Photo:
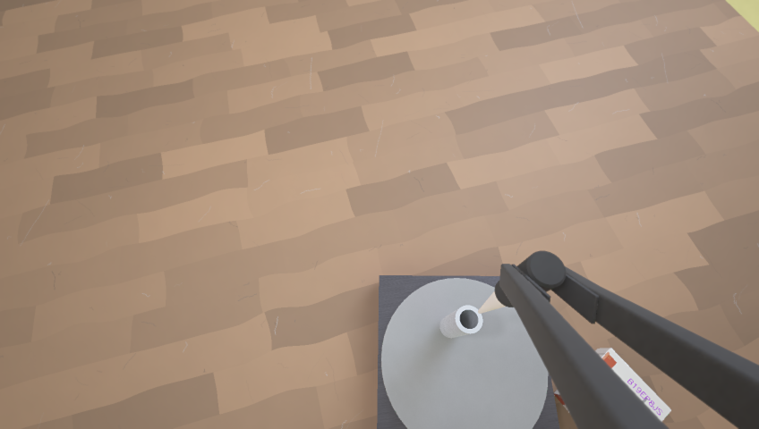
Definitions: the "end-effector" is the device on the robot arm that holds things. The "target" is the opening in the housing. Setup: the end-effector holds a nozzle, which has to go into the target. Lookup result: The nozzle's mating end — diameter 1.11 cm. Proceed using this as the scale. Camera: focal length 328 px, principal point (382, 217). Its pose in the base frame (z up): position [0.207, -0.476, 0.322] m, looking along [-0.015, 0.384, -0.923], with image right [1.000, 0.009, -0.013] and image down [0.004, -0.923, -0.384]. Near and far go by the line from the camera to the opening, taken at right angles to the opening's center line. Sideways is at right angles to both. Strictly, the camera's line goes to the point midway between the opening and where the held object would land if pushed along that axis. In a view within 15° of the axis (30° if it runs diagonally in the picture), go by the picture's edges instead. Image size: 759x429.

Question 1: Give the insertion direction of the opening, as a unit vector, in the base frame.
[0.00, 0.00, -1.00]
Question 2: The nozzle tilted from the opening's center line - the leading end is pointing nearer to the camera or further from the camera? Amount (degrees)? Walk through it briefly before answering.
Leading end at (479, 311)
50 mm back along its center line: (505, 294)
If it were straight, that would be at (506, 300)
The difference has a component of 2.2 px further from the camera
At about 1.94 px/mm, that's 2.2 / 1.94 = 1.1 mm
Its back end leans asin(1.1 / 50) = 1° that way, so its leading end points nearer to the camera
Answer: Nearer, 1°
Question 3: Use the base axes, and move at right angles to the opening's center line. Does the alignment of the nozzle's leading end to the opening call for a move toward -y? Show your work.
Move toward the bottom of the picture ≈ 1.5 mm, along [0.38, -0.93, 0.00]
Move further from the camera ≈ -5.5 mm, along [0.93, 0.38, 0.00]
y: 1.5 × -0.93 + -5.5 × 0.38 = -3.5 mm
Answer: Yes
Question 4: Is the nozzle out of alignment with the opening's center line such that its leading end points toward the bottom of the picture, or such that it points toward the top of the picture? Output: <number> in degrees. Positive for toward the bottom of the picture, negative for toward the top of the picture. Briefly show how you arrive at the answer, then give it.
Leading end at (479, 311)
50 mm back along its center line: (505, 294)
If it were straight, that would be at (506, 300)
The difference has a component of 4.8 px toward the top of the picture
At about 2.17 px/mm, that's 4.8 / 2.17 = 2.2 mm
Its back end leans asin(2.2 / 50) = 3° that way, so its leading end points toward the bottom of the picture
Answer: 3
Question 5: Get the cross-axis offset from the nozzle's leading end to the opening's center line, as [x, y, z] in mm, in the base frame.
[-4.5, -3.5, 0.0]
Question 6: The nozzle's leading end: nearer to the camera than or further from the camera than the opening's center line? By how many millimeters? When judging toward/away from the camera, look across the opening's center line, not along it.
Further, 5.5 mm
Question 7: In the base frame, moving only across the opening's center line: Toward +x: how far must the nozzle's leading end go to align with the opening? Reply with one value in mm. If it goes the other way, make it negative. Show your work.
Move toward the bottom of the picture ≈ 1.5 mm, along [0.38, -0.93, 0.00]
Move further from the camera ≈ -5.5 mm, along [0.93, 0.38, 0.00]
x: 1.5 × 0.38 + -5.5 × 0.93 = -4.5 mm
Answer: -4.5
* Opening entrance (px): (469, 319)
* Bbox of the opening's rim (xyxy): [459, 309, 478, 329]
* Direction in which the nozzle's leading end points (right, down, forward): [0.01, 0.43, 0.90]
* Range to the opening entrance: 23.4 cm
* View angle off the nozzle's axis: 18°
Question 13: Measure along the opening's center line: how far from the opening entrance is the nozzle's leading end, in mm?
Hard to tell when looking along the axis: about 0 to 16 mm. A side view would settle it.
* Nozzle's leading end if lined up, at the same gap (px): (472, 317)
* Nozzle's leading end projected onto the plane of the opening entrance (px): (475, 313)
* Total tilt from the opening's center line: 3°
